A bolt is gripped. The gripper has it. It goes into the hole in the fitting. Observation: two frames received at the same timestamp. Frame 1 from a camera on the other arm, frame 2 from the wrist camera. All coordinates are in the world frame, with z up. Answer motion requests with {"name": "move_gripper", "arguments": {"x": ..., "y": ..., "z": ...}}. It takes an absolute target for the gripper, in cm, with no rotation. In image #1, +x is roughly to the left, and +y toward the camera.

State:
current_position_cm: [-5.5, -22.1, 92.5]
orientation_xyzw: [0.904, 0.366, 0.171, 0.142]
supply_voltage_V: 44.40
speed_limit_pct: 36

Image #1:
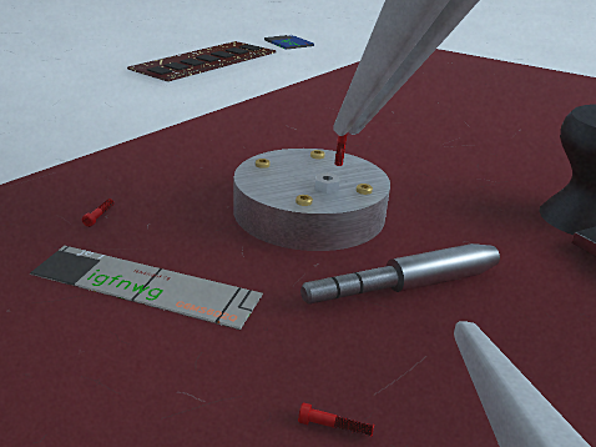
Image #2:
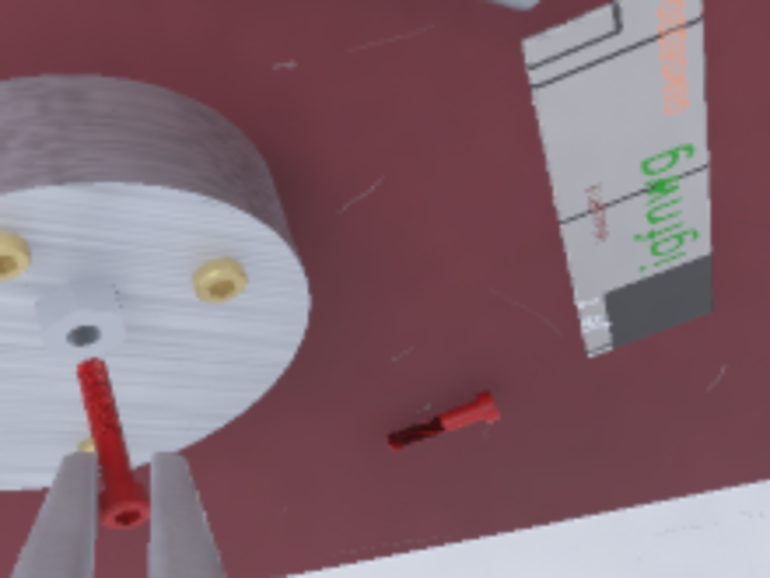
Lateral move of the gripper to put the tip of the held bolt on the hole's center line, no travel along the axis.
{"name": "move_gripper", "arguments": {"x": -5.2, "y": -22.3, "z": 92.5}}

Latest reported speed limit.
36%
